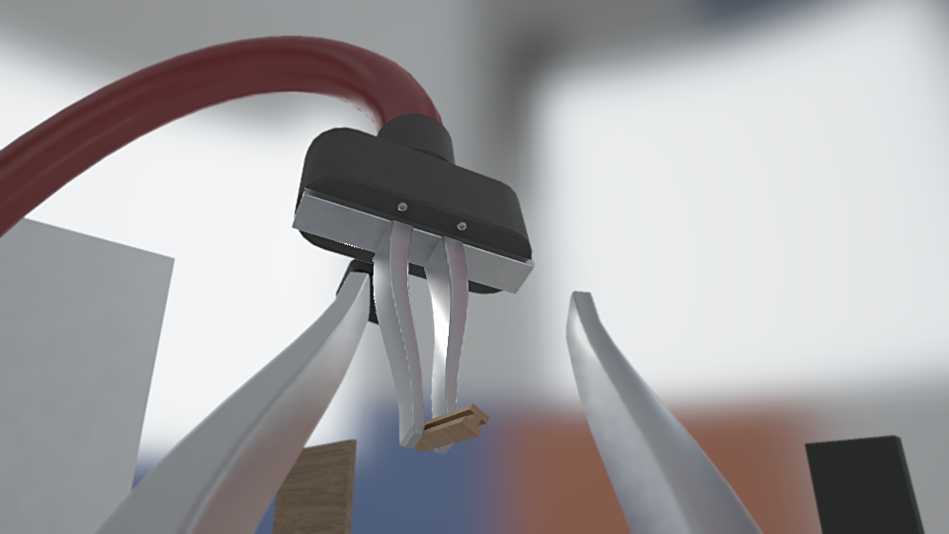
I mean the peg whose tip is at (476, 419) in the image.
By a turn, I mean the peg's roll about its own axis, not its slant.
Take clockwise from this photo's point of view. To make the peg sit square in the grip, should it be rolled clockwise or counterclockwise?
Counterclockwise

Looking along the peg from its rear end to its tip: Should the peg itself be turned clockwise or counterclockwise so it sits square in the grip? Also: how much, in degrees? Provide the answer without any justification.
Clockwise, 27°
